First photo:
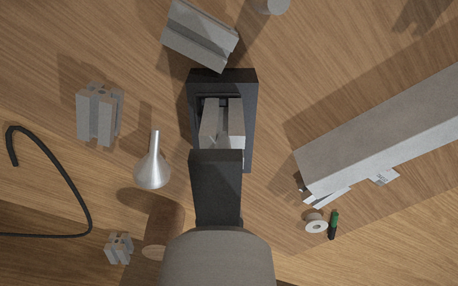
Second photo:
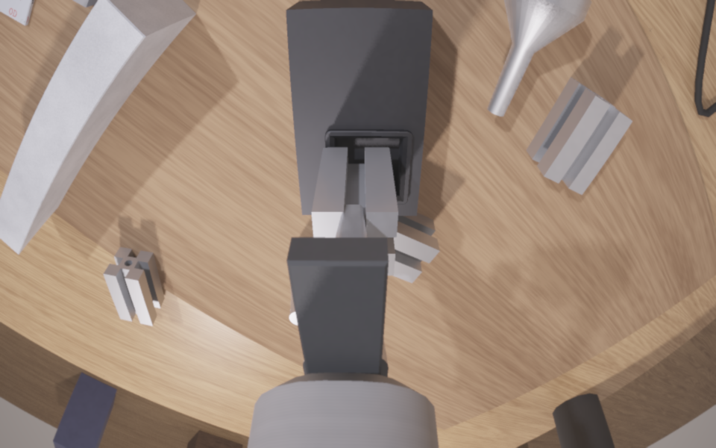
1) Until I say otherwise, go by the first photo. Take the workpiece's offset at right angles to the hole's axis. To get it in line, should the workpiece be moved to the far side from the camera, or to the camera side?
To the far side from the camera, 3 mm.

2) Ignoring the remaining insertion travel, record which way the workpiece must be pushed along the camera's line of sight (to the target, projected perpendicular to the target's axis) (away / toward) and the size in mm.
Away, 3 mm

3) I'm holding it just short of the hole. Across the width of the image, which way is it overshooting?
To the right.

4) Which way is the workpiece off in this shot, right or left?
It's off to the right.

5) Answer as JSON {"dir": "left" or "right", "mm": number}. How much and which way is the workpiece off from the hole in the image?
{"dir": "right", "mm": 6}
